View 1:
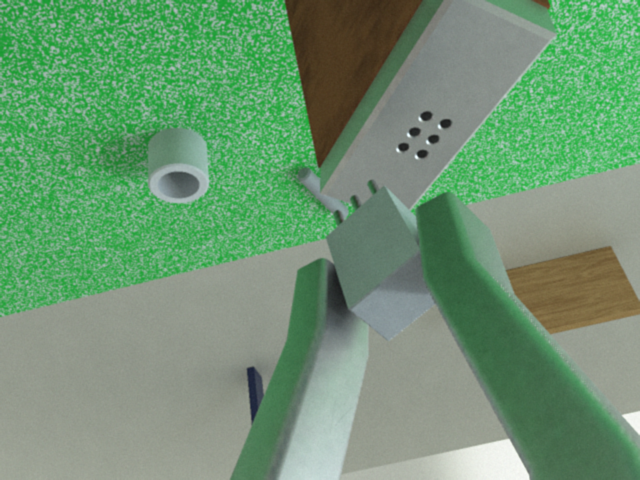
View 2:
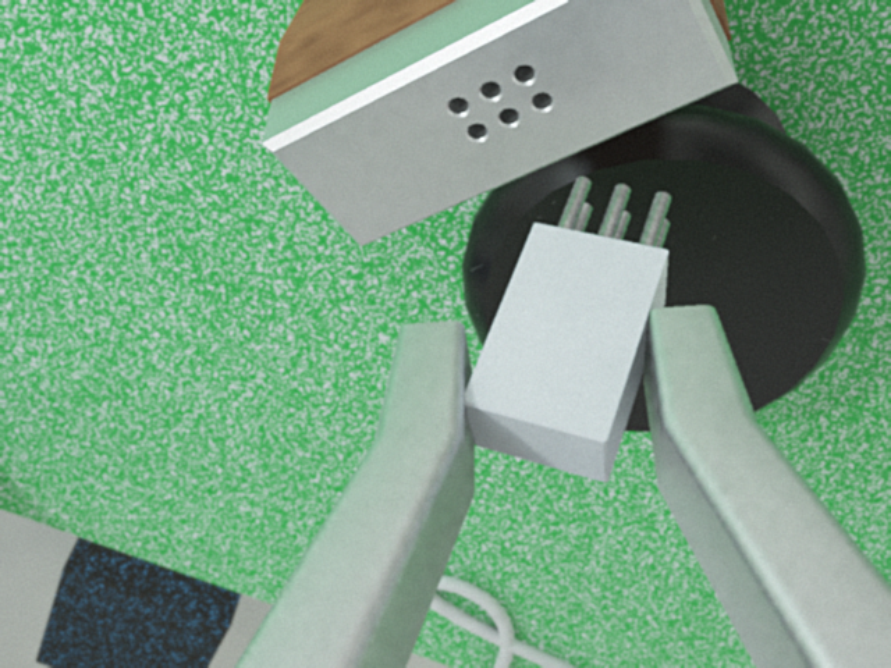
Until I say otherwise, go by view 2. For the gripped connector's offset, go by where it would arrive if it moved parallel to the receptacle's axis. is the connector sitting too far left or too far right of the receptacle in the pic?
too far right
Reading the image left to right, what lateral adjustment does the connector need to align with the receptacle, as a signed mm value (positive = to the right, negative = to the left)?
-15 mm
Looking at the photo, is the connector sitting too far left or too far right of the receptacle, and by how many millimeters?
Too far right, 15 mm
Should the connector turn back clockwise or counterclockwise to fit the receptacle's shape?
counterclockwise
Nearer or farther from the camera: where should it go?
nearer
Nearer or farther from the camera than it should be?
farther
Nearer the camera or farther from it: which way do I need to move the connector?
Nearer the camera.
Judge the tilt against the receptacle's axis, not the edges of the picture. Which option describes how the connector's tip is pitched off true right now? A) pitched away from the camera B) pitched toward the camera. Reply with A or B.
B
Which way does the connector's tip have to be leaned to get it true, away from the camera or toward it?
Away
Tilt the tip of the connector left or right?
Left
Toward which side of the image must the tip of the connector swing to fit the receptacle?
Left
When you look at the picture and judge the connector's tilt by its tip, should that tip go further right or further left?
The tip should go further left.
